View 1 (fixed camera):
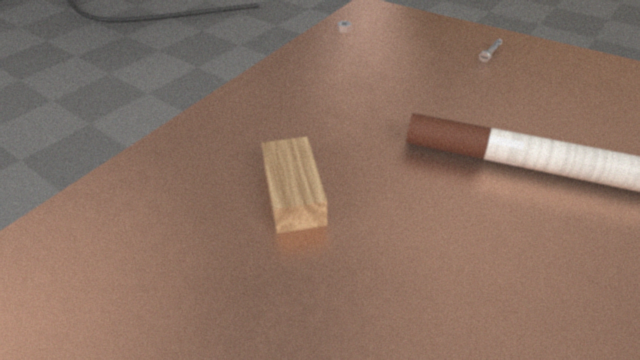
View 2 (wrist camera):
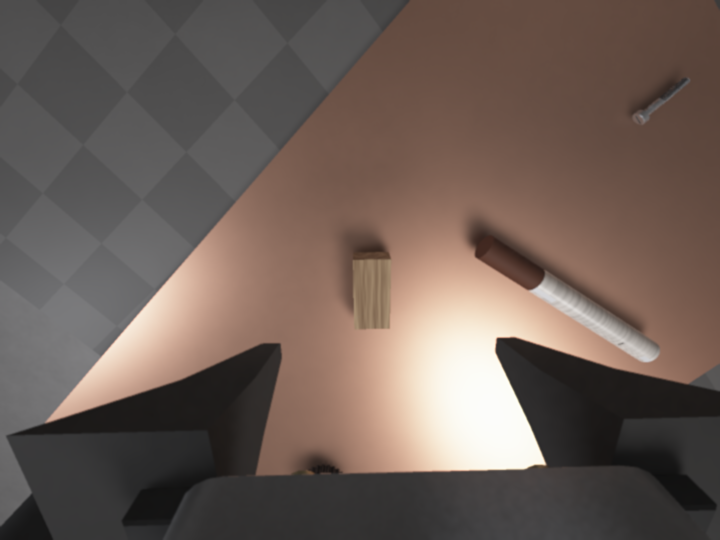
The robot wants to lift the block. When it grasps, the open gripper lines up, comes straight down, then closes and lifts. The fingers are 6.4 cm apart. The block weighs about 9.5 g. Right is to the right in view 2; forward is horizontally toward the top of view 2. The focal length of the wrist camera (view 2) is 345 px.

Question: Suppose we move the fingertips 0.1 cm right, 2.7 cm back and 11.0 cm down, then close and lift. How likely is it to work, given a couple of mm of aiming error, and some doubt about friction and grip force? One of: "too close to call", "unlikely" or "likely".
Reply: likely

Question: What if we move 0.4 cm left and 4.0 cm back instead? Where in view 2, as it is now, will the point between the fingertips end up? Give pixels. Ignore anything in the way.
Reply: (372, 450)

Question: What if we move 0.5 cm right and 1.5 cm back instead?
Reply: (403, 389)

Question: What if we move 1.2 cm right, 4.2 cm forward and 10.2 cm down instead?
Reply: (396, 176)

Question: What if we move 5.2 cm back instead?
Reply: (384, 477)

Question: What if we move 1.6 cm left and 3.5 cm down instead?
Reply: (339, 298)

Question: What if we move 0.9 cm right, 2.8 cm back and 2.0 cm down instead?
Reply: (405, 382)

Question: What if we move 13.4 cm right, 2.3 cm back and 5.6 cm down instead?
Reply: (657, 325)

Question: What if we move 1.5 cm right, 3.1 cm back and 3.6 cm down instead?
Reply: (413, 365)
